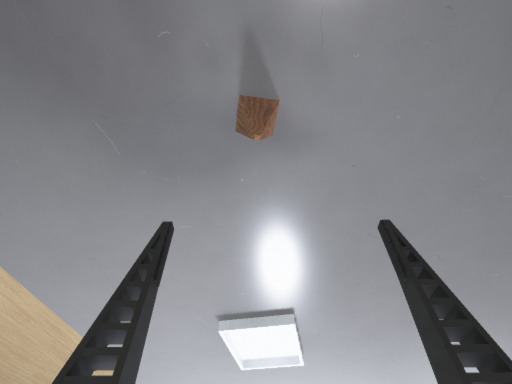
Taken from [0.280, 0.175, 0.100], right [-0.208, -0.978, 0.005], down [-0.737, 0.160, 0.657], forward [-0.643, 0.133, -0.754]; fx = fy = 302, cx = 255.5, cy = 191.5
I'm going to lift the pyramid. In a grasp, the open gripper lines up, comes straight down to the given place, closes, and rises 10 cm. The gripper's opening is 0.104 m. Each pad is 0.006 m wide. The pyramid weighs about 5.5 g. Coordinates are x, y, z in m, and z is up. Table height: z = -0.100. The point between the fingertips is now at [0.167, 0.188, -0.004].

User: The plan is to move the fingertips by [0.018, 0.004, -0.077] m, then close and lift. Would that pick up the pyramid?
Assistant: Yes.

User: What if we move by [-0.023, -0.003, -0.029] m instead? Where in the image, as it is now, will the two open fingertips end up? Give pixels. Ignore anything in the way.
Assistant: [201, 214] and [368, 213]

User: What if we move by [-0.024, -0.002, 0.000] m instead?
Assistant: [193, 252] and [380, 251]
